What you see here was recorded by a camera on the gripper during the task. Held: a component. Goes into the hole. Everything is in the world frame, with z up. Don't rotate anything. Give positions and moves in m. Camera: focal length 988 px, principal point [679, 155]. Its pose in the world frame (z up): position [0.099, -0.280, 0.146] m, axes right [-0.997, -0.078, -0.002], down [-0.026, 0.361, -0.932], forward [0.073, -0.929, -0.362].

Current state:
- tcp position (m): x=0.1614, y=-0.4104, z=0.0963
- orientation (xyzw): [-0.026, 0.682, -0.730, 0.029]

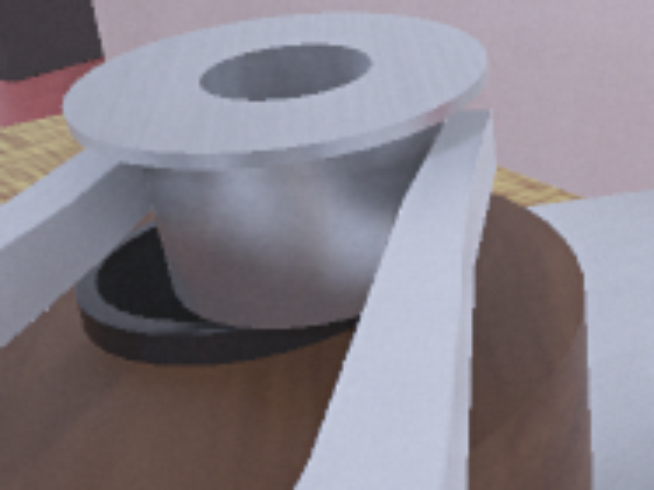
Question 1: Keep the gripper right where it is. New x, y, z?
x=0.1614, y=-0.4104, z=0.0963
